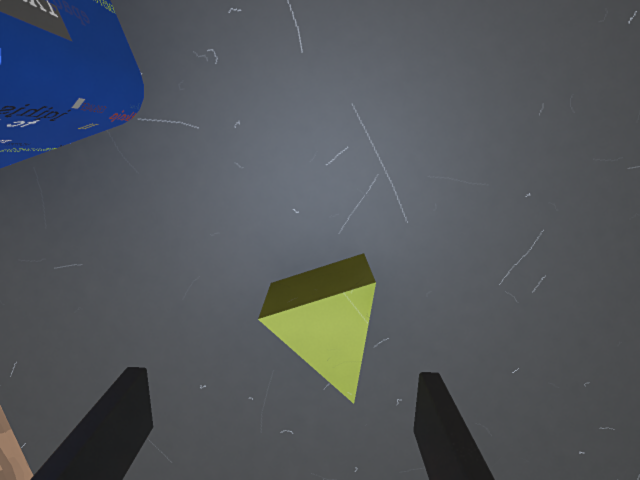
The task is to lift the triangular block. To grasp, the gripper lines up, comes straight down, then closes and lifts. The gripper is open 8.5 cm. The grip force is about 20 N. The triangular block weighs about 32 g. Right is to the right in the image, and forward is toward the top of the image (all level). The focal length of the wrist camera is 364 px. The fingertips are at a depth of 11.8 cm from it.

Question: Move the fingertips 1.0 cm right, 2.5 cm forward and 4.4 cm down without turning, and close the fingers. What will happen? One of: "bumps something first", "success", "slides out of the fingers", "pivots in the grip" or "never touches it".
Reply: success

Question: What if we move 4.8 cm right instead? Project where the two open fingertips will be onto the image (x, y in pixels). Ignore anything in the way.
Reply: (301, 395) and (563, 399)

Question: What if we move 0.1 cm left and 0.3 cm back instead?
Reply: (150, 403) and (411, 407)
